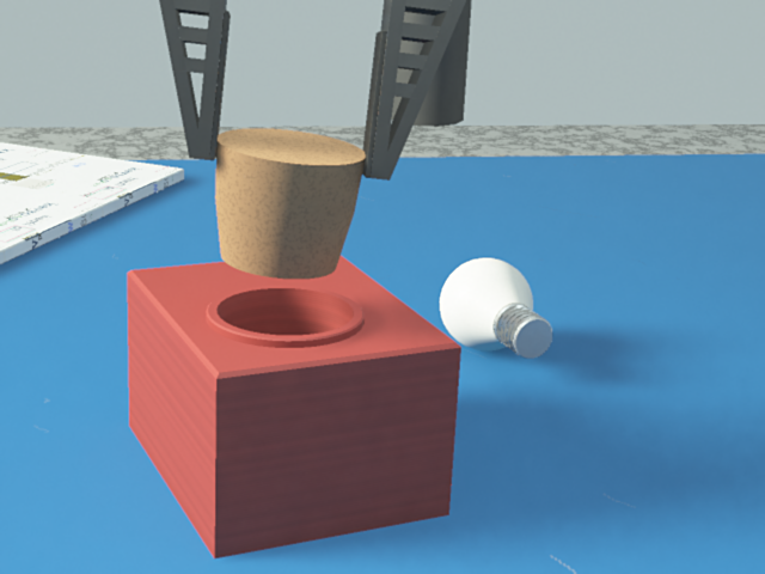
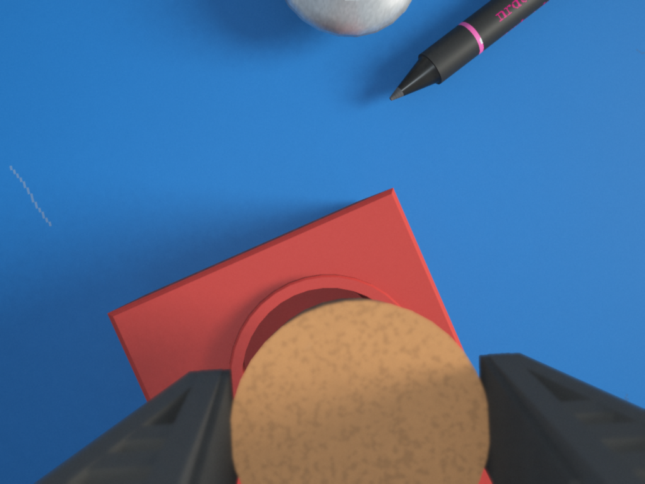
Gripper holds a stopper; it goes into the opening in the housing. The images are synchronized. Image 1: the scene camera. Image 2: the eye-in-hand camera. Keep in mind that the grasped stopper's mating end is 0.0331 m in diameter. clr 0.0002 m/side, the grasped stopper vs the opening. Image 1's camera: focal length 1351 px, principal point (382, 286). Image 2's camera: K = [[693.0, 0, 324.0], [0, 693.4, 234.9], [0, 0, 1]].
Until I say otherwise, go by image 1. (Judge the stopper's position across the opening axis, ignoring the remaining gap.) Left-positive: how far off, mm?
1.9 mm

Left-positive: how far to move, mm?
-1.9 mm

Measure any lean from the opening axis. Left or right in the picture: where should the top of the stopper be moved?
Left
